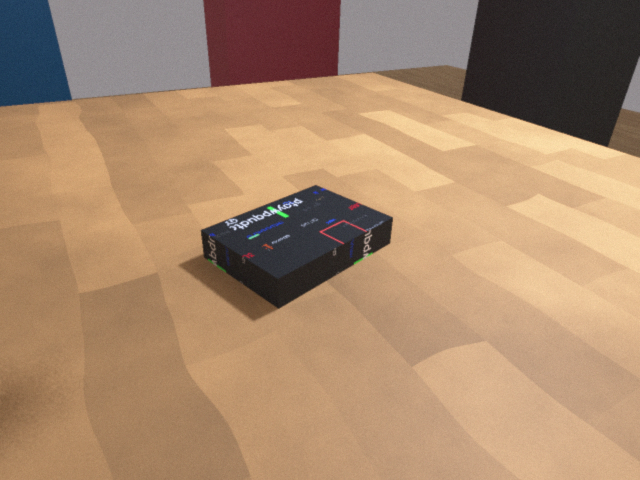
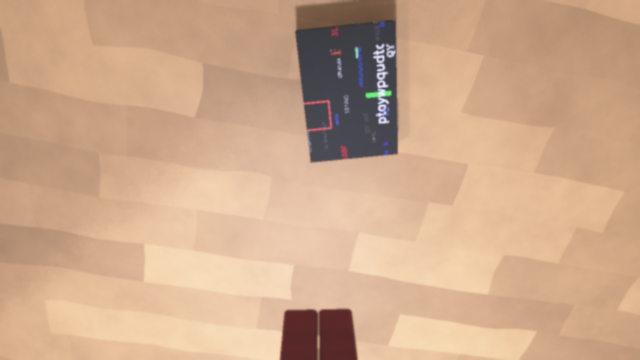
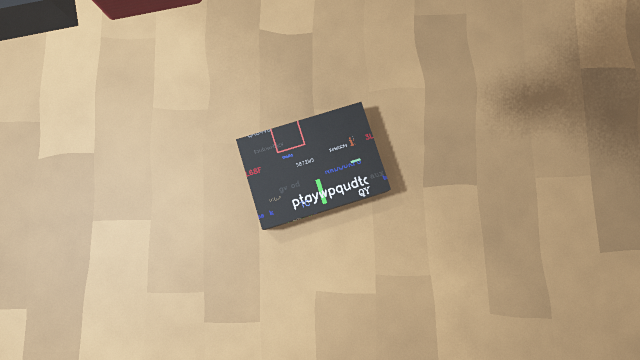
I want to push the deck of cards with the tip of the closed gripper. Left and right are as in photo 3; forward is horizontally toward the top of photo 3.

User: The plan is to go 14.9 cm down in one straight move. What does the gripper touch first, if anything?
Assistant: Nothing
